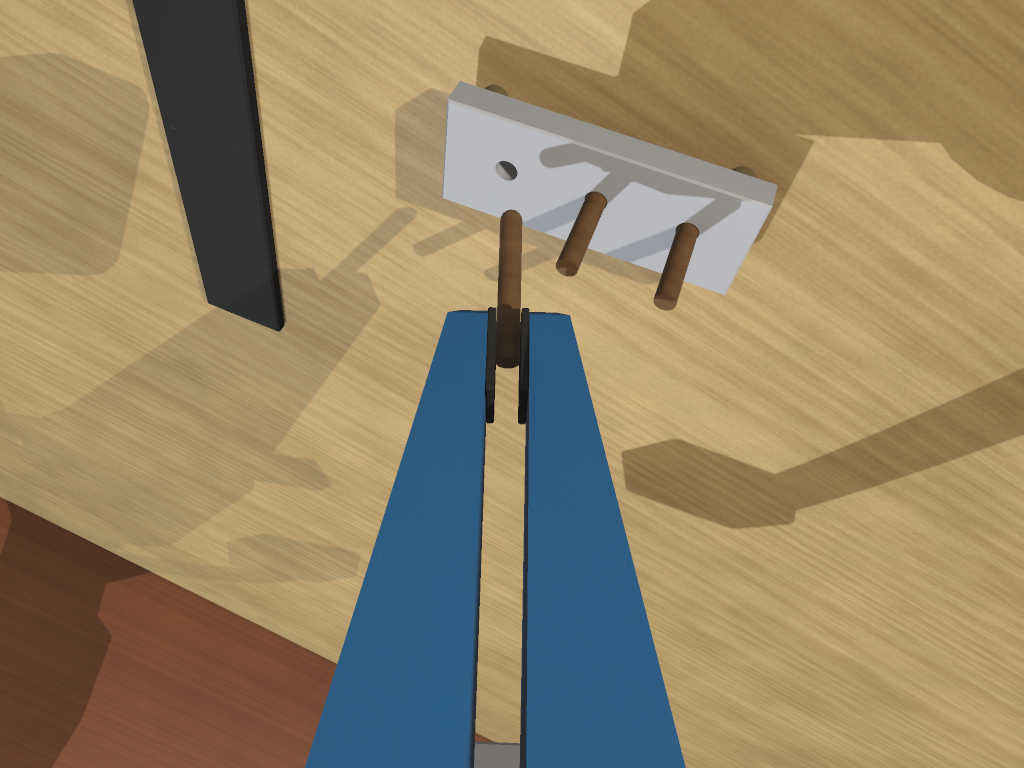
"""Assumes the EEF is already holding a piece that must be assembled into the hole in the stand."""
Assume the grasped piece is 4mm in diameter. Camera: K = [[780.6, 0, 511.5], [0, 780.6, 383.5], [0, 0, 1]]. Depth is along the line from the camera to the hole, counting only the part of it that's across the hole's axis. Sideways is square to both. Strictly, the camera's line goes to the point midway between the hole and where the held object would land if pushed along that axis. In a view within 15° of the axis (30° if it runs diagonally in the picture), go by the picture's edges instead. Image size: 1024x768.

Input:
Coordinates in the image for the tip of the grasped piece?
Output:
[511, 212]
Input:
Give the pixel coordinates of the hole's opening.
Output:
[506, 170]
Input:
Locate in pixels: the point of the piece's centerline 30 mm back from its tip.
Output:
[507, 356]
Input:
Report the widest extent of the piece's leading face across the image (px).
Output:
10 px
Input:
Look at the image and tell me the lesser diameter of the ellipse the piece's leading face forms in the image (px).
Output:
6 px
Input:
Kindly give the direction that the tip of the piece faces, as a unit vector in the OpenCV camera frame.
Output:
[0.02, -0.89, 0.45]
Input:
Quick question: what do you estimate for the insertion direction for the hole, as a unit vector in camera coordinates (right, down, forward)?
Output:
[0.33, -0.76, 0.56]
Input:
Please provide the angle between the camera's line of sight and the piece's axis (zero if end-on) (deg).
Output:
51 degrees
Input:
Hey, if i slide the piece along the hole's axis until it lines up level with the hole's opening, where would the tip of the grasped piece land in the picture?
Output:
[529, 177]
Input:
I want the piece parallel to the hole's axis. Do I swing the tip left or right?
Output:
Right
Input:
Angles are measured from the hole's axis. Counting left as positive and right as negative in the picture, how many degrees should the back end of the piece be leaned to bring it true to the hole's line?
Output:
20°
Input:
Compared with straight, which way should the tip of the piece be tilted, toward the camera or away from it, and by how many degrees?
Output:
Away from the camera, 2°
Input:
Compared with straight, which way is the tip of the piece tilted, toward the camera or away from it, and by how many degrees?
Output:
Toward the camera, 2°
